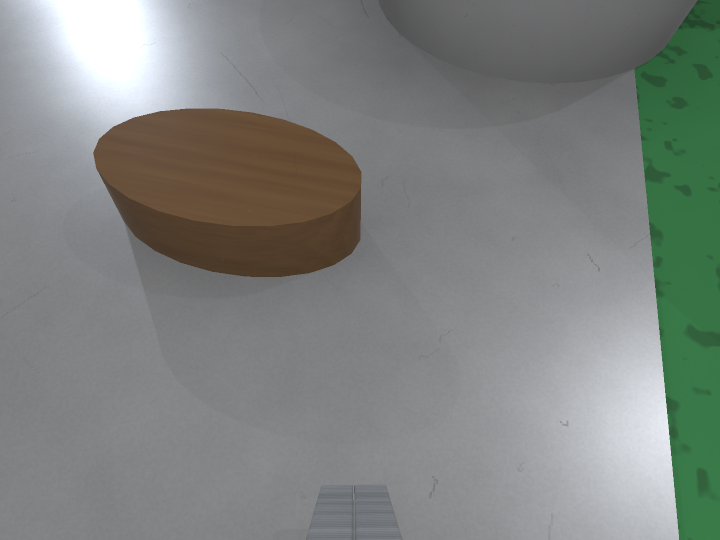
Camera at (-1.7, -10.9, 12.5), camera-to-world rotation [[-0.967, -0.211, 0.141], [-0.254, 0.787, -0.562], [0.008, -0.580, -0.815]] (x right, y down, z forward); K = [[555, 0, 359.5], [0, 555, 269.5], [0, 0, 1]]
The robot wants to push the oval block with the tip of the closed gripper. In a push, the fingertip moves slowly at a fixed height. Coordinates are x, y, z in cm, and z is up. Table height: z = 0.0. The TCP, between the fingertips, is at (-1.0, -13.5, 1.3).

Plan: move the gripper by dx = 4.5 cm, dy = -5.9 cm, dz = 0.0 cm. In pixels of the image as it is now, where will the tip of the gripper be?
(247, 221)

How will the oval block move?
It slides along with almost no turn.

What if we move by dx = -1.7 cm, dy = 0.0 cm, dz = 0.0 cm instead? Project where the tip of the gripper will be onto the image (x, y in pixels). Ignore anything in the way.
(439, 515)

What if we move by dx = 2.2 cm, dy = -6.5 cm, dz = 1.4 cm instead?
(336, 183)
